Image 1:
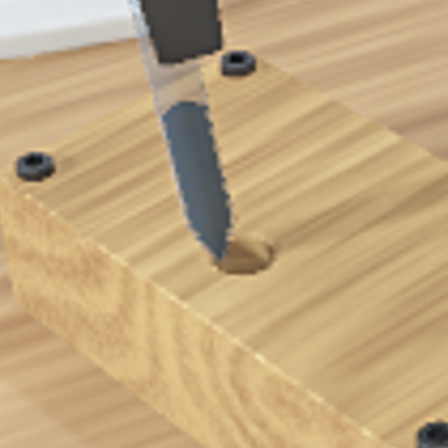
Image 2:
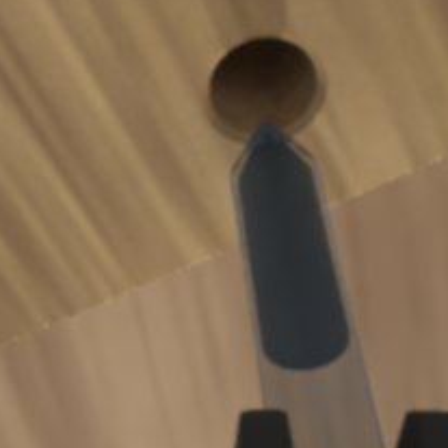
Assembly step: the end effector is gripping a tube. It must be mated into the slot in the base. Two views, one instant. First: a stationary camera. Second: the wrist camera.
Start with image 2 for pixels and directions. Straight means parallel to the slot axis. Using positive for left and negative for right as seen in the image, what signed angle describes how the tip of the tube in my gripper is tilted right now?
-3°
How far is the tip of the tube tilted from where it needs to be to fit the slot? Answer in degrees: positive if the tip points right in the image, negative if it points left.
+3°
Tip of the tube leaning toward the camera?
Yes
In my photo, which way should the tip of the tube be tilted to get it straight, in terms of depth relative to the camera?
Away from the camera
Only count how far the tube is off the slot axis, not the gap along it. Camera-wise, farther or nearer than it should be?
Farther
